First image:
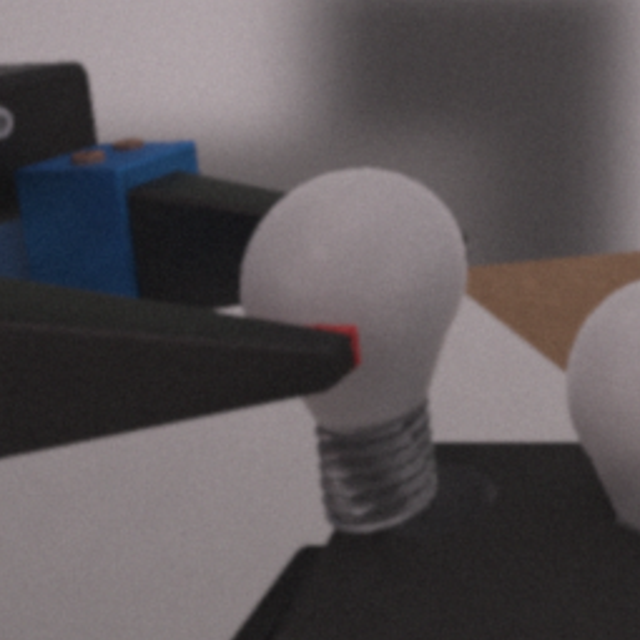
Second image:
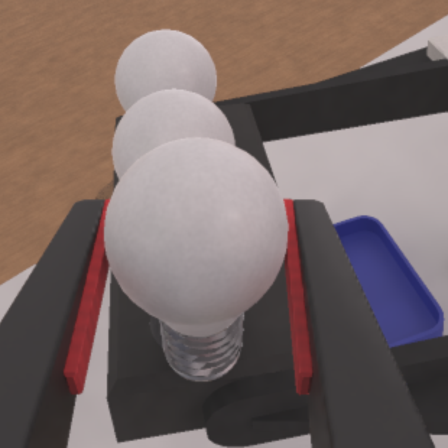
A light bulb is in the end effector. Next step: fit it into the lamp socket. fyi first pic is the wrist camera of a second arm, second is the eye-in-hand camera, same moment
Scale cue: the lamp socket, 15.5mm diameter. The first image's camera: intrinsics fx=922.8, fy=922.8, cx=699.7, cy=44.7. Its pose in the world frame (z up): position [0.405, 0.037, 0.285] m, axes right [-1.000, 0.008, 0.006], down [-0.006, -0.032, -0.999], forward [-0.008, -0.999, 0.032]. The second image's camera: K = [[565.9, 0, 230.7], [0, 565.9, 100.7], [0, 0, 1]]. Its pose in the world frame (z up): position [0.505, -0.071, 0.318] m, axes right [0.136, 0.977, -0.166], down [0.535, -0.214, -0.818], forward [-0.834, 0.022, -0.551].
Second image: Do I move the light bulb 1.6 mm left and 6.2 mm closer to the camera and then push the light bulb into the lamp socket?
Not yet. That move goes the wrong way. Tilt the light bulb's tail end 4 deg farther from the camera, pivoting on its leading end. Shift the light bulb 1.6 mm left and 6.2 mm farther from the camera. Then push it straight in.
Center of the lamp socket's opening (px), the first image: (434, 498)
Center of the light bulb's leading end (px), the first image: (382, 501)
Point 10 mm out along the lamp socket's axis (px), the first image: (432, 425)
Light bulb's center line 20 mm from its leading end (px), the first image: (366, 352)
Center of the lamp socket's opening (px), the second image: (192, 317)
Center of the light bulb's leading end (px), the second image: (203, 344)
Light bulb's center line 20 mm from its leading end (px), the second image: (199, 272)
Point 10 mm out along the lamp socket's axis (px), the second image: (188, 280)
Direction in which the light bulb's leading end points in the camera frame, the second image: [0.00, 0.81, 0.59]
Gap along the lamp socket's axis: 0.5 mm
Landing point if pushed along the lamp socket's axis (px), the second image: (203, 346)
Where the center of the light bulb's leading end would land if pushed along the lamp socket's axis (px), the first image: (382, 505)
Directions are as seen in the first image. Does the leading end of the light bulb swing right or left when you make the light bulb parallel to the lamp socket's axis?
Left
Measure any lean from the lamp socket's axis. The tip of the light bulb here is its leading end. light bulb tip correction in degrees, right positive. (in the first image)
-4
